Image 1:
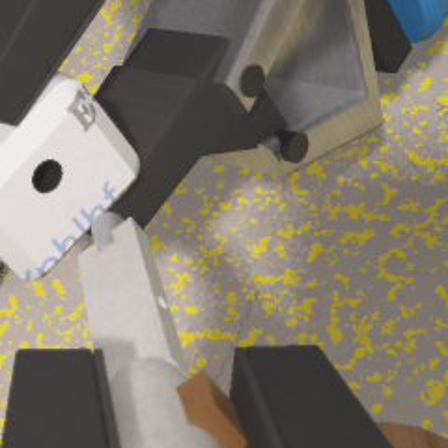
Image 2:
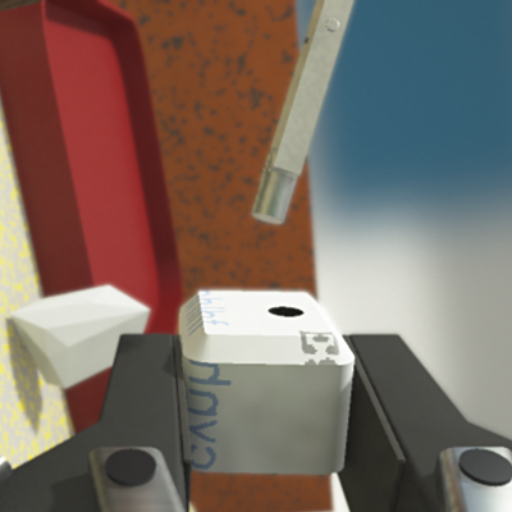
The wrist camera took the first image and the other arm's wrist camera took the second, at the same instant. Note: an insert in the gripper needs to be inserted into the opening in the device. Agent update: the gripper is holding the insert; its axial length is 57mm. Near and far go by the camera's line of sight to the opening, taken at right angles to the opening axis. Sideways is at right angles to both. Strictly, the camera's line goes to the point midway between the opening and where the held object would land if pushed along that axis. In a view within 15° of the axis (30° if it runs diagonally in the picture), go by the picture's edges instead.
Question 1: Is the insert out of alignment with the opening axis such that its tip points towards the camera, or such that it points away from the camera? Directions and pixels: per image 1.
Away
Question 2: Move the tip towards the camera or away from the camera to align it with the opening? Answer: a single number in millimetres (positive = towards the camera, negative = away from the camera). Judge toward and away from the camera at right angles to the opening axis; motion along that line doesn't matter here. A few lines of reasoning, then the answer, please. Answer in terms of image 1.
Image 1: tip at (107, 227), opening at (47, 176)
Image 2: tip at (267, 218), opening at (285, 311)
Let g be the gap along the axis, d the offset away from image 1's camera, and s the offset downward in image 1
s ≈ 1.0 mm
In image 1 it looks 9.1 mm out along the axis: 0.61 g + 0.8 d = 9.1
In image 2 it looks 10.8 mm out along the axis: 0.95 g - 0.11 d + 0.28 s = 10.8
Solving: g = 11.4 mm, d = 2.7 mm
=> 2.7
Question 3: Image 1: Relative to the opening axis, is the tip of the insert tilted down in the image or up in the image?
Up
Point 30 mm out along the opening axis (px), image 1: (195, 274)
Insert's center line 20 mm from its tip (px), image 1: (127, 310)
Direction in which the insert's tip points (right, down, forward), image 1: [-0.02, -0.49, 0.87]
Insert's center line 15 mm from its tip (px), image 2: (303, 100)
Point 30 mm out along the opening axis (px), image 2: (303, 53)
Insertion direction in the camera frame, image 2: [-0.01, 0.95, 0.30]
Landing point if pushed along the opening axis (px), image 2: (261, 310)
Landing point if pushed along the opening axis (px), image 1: (57, 193)
